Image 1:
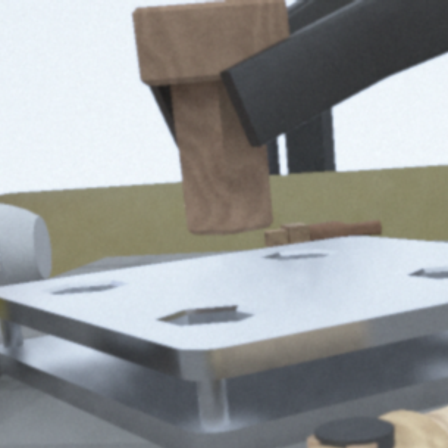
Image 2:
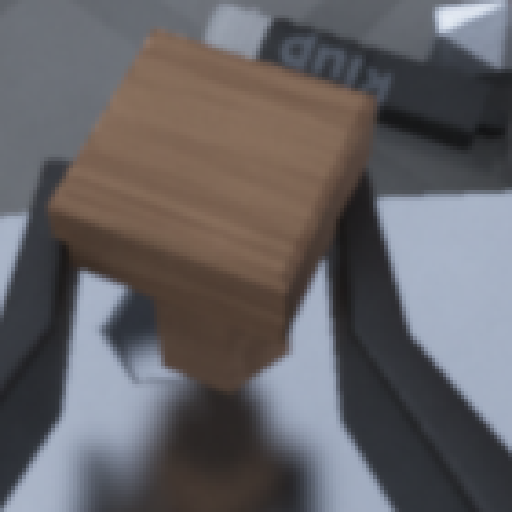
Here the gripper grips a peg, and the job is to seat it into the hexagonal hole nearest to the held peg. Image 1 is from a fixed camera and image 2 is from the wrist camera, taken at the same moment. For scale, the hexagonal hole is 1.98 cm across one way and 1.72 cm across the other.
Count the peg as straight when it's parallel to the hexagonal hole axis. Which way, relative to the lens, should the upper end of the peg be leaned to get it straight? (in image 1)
Away from the lens
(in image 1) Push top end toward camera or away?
away
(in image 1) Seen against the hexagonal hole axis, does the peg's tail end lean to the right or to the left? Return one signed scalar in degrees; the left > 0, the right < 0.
1
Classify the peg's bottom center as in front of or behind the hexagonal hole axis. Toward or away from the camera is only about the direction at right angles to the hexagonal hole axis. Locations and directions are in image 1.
behind
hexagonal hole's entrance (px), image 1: [210, 315]
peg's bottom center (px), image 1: [230, 228]
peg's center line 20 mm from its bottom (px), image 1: [218, 125]
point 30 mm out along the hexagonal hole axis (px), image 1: [194, 156]
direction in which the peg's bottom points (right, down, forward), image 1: [0.08, 0.94, 0.34]
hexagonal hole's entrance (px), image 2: [169, 321]
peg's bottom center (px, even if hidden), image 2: [221, 331]
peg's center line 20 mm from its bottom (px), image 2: [218, 251]
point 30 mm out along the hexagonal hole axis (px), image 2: [167, 213]
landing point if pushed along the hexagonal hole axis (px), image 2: [219, 380]
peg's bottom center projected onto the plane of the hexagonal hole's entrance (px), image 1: [236, 304]
